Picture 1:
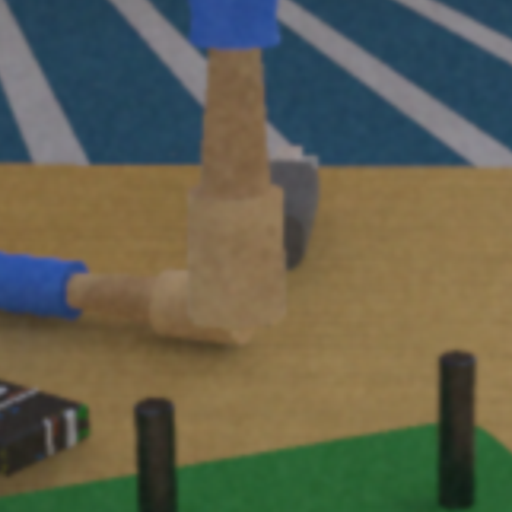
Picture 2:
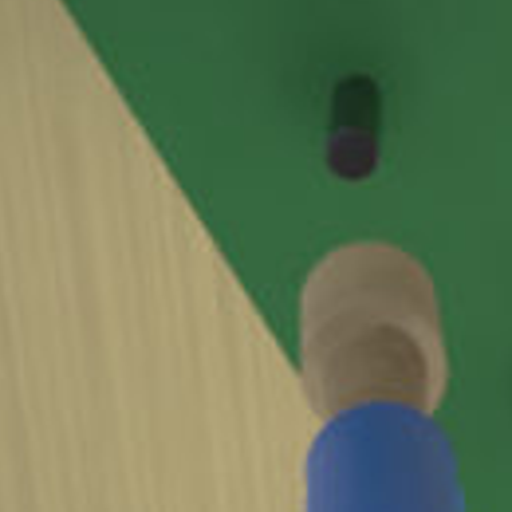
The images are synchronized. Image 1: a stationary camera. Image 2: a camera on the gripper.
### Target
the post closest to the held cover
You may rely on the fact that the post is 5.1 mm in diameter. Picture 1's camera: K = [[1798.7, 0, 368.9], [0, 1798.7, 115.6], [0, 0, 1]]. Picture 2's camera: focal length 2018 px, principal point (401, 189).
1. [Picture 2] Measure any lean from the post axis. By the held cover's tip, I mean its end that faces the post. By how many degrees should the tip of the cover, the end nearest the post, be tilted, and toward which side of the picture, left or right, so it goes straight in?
2° to the right
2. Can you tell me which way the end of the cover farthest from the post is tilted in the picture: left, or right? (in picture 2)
Right
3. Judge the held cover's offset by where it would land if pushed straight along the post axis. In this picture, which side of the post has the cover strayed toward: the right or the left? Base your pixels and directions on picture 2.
It has strayed toward the right.
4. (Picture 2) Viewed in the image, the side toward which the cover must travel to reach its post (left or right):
Left
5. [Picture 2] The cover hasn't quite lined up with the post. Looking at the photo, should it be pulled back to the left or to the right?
It should be pulled back to the left.
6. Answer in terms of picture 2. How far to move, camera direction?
10.1 mm toward the camera.
